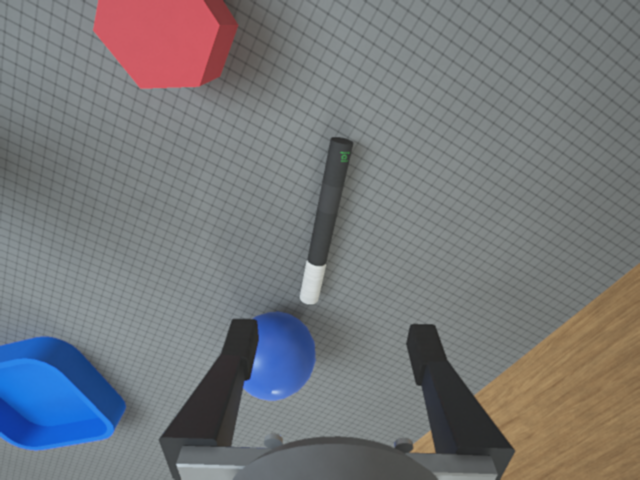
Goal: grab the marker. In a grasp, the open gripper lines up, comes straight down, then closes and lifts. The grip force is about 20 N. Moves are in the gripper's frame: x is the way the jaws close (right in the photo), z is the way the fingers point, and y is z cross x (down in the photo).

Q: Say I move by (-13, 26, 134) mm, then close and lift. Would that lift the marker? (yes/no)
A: yes

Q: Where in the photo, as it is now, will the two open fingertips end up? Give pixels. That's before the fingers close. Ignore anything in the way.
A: (272, 230) and (354, 232)

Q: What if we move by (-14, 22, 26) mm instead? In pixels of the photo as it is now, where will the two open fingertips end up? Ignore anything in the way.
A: (242, 323) and (365, 327)

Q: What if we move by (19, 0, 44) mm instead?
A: (307, 271) and (427, 275)

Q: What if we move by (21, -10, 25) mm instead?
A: (309, 278) and (444, 282)

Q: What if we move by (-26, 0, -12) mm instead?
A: (190, 349) and (349, 354)
